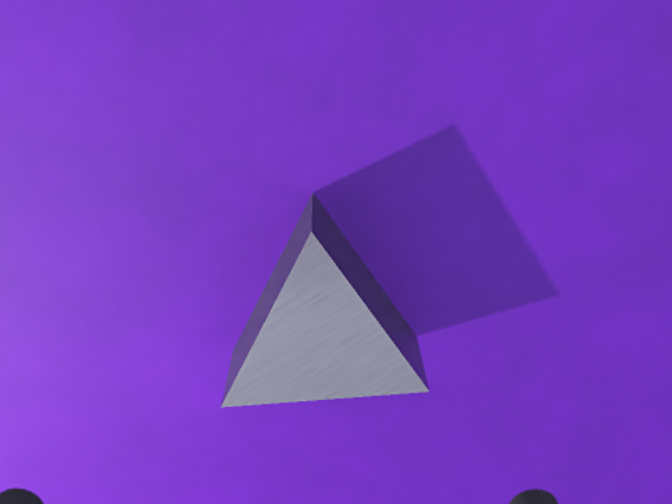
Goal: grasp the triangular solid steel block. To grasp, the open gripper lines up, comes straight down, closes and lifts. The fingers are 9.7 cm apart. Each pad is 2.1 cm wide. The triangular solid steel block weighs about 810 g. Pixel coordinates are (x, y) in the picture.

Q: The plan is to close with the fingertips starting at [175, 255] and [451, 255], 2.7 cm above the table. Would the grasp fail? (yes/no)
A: yes
